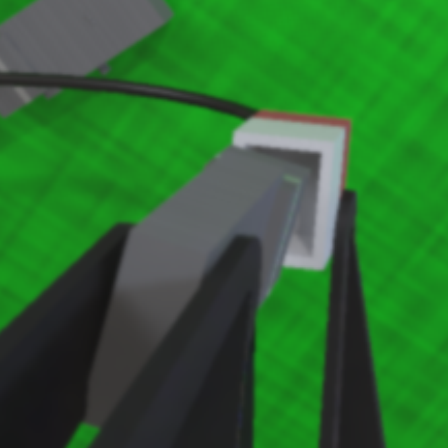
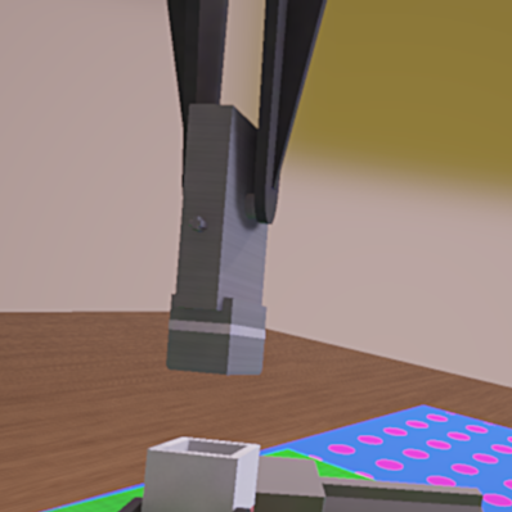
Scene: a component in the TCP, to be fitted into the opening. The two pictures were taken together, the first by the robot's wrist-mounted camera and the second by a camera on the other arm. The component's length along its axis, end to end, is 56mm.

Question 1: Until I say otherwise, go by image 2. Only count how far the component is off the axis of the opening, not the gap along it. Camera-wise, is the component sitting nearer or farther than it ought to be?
farther

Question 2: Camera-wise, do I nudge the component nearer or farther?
nearer
